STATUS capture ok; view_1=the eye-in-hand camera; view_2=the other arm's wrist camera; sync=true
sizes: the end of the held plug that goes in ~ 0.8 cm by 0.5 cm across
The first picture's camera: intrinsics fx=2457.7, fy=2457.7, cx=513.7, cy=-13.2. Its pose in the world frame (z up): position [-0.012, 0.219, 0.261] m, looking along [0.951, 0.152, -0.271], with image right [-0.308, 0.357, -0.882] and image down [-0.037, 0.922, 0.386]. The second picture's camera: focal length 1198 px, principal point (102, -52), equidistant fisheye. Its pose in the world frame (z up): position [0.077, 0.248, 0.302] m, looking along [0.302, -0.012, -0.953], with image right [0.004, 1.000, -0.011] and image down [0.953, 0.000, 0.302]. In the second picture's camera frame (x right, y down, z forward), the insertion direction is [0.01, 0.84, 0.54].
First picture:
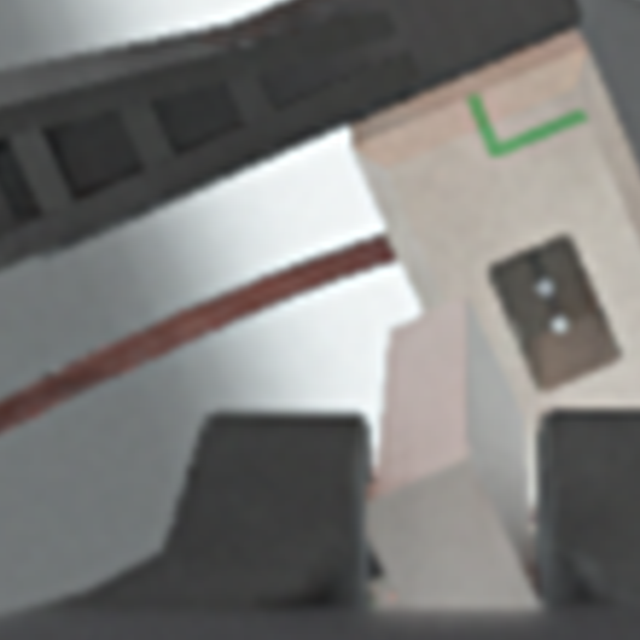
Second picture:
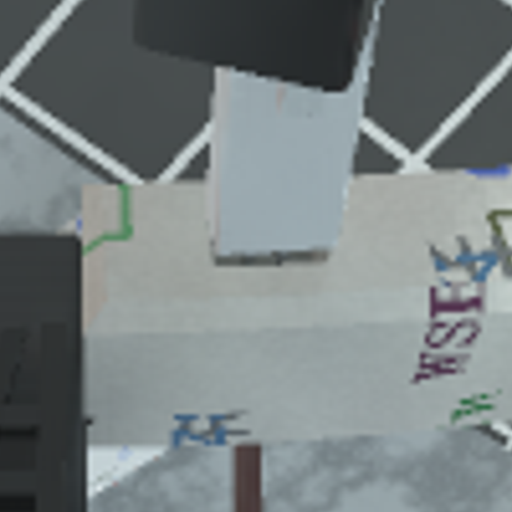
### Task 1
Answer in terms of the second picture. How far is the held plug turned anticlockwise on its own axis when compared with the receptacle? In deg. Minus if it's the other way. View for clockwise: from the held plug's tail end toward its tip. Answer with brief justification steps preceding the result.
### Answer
Across its tip, its midline runs from (209, 229) to (331, 221)
Matched to the receptacle, that would run from (209, 227) to (331, 222)
So it's rolled about 1° anticlockwise
Final answer: 1

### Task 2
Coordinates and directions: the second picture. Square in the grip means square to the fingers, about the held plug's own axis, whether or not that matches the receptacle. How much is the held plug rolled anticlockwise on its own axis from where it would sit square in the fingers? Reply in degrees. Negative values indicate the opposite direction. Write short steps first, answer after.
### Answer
Across its tip, its midline runs from (209, 229) to (331, 221)
Square in the fingers, that would run from (211, 210) to (330, 240)
So it's rolled about 24° anticlockwise
Final answer: 24

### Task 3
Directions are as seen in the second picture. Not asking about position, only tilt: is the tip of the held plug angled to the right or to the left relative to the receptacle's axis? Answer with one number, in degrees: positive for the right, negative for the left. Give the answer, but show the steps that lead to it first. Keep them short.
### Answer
Tip at (270, 225)
10 mm back along its center line: (285, 112)
If it were straight, that would be at (284, 107)
The difference has a component of 1.1 px to the right
At about 16.92 px/mm, that's 1.1 / 16.92 = 0.1 mm
Its tail end leans asin(0.1 / 10) = 1° that way, so its tip points to the left
Final answer: -1

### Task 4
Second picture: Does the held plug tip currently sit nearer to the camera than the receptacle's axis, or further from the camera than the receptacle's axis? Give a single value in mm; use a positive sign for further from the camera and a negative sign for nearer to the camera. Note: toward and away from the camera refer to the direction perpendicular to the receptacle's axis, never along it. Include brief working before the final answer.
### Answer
The second picture: tip at (270, 225), receptacle at (268, 237)
The first picture: tip at (455, 374), receptacle at (554, 313)
Let g be the gap along the axis, d the offset away from the second picture's camera, and s the offset to the right in the second picture
s ≈ 0.1 mm
In the second picture it looks 0.8 mm out along the axis: 0.7 g + 0.72 d = 0.8
In the first picture it looks -6.2 mm across the axis (right is positive): 0.99 d - 0.13 s = -6.2
Solving: g = 7.6 mm, d = -6.2 mm
Final answer: -6.2

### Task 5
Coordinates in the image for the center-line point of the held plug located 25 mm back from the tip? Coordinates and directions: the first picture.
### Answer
(456, 543)

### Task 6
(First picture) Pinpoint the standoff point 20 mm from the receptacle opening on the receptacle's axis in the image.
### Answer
(589, 419)

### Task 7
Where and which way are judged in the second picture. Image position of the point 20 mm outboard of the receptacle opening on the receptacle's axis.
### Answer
(293, 13)

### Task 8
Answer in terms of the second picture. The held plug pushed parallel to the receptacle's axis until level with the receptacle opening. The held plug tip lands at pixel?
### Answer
(261, 302)

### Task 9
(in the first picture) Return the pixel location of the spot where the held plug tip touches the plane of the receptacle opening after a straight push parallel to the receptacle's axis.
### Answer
(449, 336)
